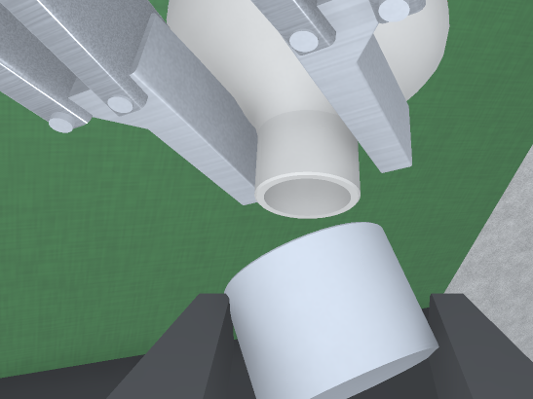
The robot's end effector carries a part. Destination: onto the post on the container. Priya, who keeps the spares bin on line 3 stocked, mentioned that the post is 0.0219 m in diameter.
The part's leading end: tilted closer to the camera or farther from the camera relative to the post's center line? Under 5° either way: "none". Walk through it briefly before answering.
If it were straight, the part would be seen about 71° from end-on
It's seen about 74° from end-on
Its back end leans 74 - 71 = 3° farther from the camera, so its leading end points closer to the camera
=> none

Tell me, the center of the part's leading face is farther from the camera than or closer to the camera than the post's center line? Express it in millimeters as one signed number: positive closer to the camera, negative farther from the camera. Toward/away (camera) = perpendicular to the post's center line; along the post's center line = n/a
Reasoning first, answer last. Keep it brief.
Leading end at [305, 263], post at [307, 198]
Gap along the axis ≈ 21.1 mm
Pushed straight on, it lands at [306, 146]
Its miss has a component of 51.9 px closer to the camera
Scale that way ≈ 2.41 px/mm
Offset = 51.9 / 2.41 = 21.5 mm
=> 21.5

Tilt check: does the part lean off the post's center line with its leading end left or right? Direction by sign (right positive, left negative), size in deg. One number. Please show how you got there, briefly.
Leading end at [305, 263]
10 mm back along its center line: [330, 325]
If it were straight, that would be at [305, 329]
The difference has a component of 25.1 px right
At about 6.78 px/mm, that's 25.1 / 6.78 = 3.7 mm
Its back end leans asin(3.7 / 10) = 22° that way, so its leading end points left
=> -22
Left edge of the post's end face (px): [256, 198]
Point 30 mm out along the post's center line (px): [306, 352]
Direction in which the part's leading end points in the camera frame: [-0.37, -0.79, 0.49]
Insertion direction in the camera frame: [0.00, -0.83, 0.56]
